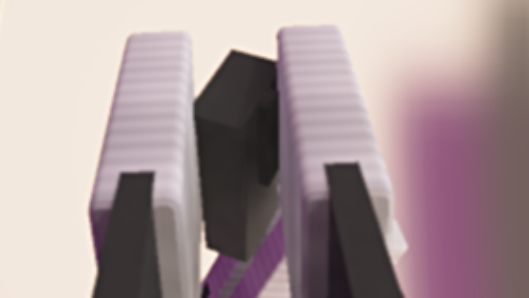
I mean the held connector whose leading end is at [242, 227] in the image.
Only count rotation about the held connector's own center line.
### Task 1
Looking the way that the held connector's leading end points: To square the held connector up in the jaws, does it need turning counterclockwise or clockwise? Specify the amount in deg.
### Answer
counterclockwise, 26°
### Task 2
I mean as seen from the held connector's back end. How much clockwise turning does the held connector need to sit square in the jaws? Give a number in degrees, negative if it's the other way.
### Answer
-26
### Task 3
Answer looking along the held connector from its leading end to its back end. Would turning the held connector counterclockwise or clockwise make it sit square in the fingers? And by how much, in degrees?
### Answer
clockwise, 26°
